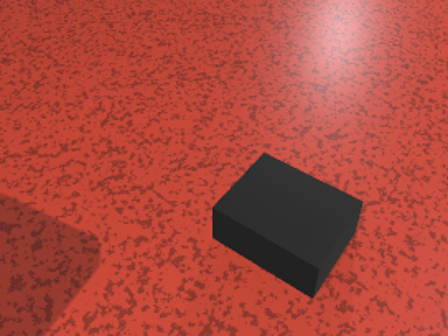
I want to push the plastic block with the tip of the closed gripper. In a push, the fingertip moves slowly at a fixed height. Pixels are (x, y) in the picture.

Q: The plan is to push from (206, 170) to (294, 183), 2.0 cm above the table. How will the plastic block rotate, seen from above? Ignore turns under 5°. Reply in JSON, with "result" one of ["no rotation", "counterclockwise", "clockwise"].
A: {"result": "clockwise"}
